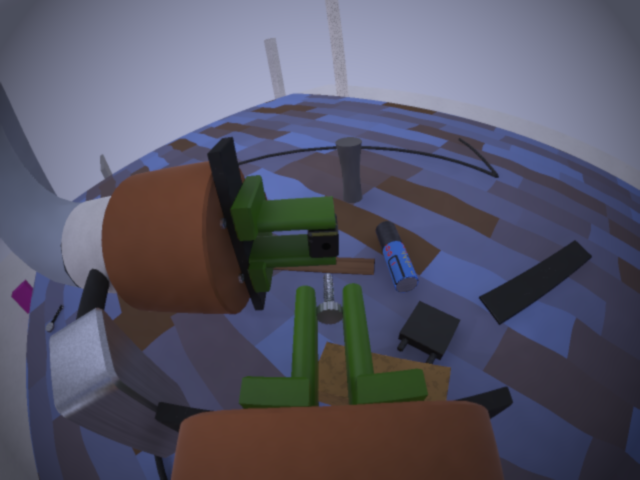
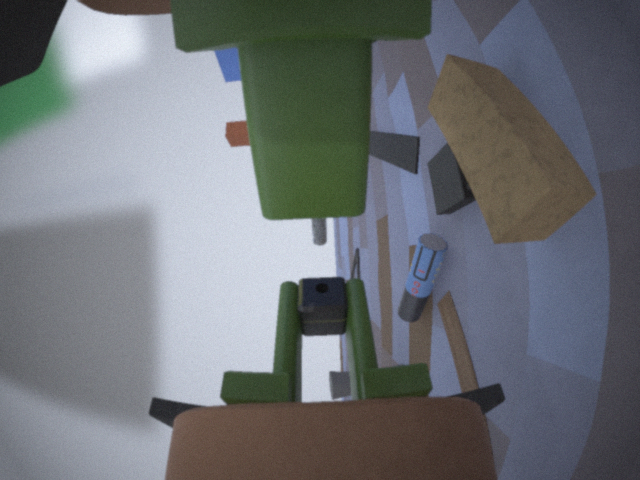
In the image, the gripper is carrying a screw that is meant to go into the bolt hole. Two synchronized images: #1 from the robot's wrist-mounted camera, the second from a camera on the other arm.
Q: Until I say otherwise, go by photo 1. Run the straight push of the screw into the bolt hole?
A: Yes. It's lined up and straight, so guide it straight in.
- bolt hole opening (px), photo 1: (326, 246)
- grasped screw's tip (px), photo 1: (327, 276)
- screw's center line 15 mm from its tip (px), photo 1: (329, 306)
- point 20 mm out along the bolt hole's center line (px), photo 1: (327, 278)
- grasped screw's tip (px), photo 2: (319, 241)
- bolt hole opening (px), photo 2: (321, 288)
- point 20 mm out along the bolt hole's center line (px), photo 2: (319, 239)
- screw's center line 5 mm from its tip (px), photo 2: (319, 226)
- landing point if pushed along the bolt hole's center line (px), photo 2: (321, 287)
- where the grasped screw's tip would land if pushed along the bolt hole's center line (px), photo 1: (326, 246)
